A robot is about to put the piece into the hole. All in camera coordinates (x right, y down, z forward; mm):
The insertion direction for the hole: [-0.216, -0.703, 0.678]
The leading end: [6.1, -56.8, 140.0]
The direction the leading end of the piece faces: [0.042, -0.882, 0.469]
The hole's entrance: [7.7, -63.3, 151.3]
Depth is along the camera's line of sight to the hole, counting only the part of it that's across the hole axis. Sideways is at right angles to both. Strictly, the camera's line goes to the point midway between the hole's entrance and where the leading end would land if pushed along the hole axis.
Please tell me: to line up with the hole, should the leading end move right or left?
right
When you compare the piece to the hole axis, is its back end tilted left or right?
left
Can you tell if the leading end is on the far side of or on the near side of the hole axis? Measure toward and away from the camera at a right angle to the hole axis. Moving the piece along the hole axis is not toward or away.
near side
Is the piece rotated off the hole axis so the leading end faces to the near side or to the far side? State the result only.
near side
